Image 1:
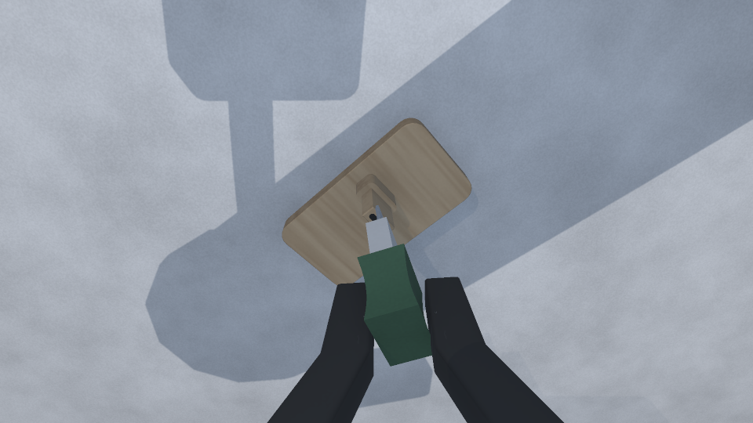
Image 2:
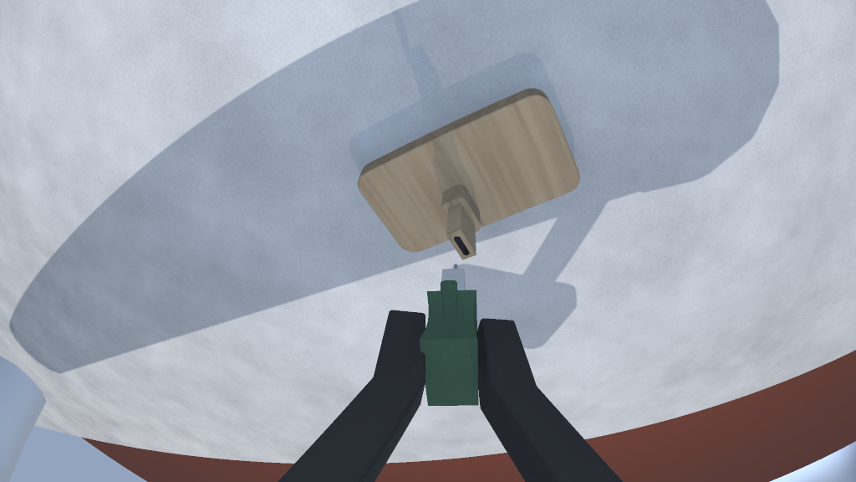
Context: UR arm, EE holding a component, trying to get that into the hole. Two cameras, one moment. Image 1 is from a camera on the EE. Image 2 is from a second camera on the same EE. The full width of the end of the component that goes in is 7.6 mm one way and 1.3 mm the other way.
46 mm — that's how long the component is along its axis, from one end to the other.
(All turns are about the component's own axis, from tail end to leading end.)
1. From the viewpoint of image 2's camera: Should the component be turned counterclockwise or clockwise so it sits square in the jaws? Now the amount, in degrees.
Clockwise, 12 degrees

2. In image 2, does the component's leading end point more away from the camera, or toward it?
Away

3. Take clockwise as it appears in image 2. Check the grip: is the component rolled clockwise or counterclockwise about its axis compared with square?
Counterclockwise
